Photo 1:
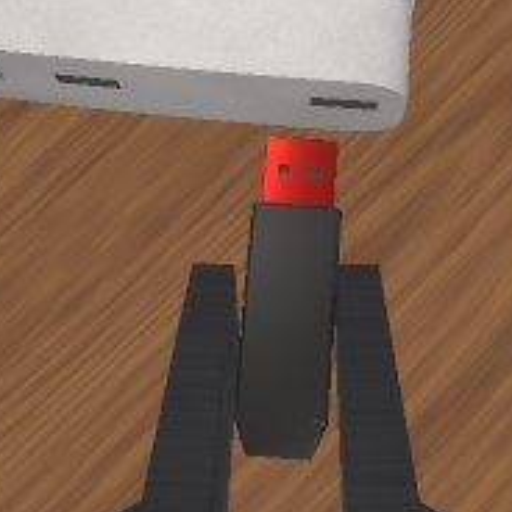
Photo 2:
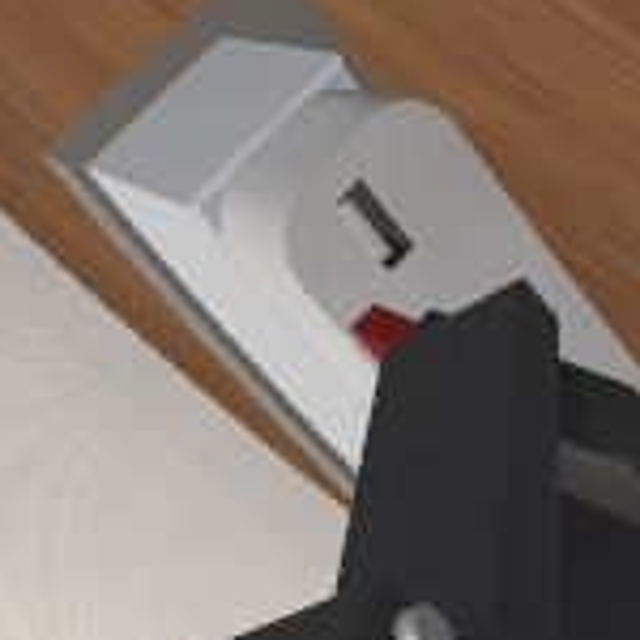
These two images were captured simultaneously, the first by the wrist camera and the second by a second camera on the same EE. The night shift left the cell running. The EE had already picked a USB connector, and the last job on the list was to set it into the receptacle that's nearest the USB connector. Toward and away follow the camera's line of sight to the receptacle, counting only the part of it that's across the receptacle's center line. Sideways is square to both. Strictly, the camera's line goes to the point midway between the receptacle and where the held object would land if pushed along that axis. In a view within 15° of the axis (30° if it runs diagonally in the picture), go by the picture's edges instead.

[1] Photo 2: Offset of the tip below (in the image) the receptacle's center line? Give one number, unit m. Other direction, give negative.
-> +0.0138

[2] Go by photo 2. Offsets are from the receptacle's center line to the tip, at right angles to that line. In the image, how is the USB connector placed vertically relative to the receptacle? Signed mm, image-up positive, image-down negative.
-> -13.8 mm

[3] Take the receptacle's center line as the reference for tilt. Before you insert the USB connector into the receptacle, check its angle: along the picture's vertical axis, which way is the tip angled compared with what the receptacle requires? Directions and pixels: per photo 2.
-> Up
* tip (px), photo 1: (302,141)
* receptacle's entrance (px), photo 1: (343,103)
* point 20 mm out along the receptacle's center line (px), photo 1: (336,209)
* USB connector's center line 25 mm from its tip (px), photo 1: (291,286)
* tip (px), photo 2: (389,347)
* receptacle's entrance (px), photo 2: (375,225)
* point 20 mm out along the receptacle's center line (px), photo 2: (463,252)
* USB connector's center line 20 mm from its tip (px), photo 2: (481,390)
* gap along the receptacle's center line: 0.0113 m
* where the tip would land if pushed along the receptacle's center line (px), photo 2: (342,328)
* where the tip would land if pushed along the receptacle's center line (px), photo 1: (308,79)

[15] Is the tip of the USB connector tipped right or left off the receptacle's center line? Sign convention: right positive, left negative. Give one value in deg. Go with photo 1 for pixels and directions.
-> 0

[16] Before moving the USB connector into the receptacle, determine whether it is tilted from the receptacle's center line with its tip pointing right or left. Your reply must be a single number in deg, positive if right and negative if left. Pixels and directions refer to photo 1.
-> 0

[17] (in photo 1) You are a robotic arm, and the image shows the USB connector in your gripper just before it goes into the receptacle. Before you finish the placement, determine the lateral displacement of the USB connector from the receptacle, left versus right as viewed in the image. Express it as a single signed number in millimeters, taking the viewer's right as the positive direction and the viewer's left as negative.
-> -6.7 mm

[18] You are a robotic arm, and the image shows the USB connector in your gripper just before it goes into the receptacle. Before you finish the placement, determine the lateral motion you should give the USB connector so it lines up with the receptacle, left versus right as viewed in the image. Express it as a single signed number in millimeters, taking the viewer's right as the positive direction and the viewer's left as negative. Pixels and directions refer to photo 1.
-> +6.7 mm
